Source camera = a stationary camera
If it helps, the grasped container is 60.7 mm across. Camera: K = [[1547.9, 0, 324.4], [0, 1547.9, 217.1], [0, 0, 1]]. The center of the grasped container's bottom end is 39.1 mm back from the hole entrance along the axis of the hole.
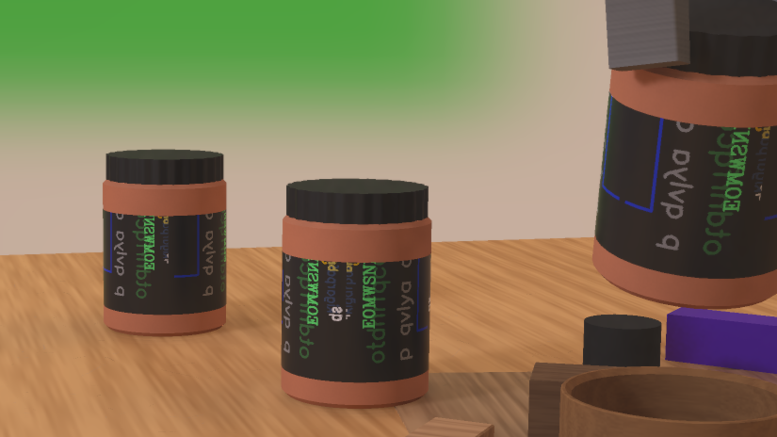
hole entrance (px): [678, 392]
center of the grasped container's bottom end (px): [686, 273]
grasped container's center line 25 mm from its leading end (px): [696, 200]
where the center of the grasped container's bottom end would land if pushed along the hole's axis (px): [682, 392]
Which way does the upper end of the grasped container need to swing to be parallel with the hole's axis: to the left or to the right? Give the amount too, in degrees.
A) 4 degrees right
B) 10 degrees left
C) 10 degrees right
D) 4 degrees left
D
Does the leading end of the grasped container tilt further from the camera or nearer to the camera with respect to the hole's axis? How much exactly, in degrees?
13 degrees further
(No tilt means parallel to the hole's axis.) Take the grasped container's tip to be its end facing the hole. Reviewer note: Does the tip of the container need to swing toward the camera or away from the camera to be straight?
The tip needs to swing 13° toward the camera.
